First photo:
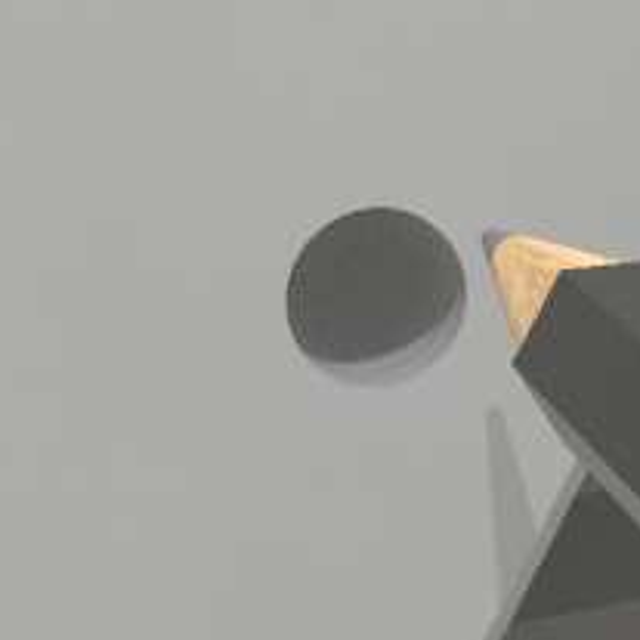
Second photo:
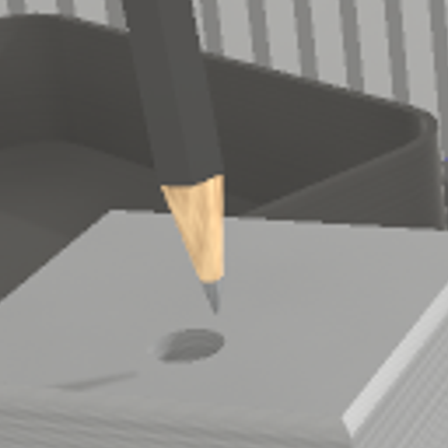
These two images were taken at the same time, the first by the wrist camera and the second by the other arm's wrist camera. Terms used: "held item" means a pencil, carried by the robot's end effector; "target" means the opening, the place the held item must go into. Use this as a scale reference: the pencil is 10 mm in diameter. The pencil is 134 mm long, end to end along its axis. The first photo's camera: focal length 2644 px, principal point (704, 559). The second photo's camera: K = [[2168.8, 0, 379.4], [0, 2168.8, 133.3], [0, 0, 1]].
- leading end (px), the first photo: (490, 237)
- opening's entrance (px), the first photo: (377, 298)
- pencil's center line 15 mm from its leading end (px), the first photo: (577, 319)
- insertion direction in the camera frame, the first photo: [-0.34, -0.32, 0.88]
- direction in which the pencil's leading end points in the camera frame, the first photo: [-0.36, -0.37, 0.86]
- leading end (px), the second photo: (217, 311)
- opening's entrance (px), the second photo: (187, 345)
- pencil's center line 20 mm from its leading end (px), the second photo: (190, 174)
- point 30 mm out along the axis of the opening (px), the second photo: (159, 140)
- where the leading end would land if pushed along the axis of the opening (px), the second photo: (223, 355)
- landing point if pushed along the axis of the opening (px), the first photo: (458, 212)
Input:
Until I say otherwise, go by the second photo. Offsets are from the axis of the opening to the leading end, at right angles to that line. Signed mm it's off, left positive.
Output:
-5 mm
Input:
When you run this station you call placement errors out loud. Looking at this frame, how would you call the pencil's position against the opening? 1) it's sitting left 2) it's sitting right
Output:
2
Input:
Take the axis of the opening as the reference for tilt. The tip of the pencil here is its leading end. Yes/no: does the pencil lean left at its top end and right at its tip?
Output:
yes
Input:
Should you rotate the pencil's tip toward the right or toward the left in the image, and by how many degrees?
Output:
Toward the left, 3°
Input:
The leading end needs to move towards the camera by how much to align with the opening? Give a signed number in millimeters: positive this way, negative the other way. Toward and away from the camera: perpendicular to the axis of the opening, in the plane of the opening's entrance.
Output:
-5
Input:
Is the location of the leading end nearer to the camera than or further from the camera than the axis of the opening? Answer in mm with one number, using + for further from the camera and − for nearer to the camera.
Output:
-5
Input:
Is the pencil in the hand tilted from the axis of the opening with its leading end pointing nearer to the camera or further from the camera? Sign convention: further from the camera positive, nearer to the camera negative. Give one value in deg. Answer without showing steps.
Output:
1
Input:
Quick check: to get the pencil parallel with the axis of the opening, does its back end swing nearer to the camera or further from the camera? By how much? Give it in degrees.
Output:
1° further
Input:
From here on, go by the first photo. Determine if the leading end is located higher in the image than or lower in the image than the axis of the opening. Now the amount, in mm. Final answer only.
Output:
5 mm higher
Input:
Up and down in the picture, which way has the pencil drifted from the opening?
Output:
Up
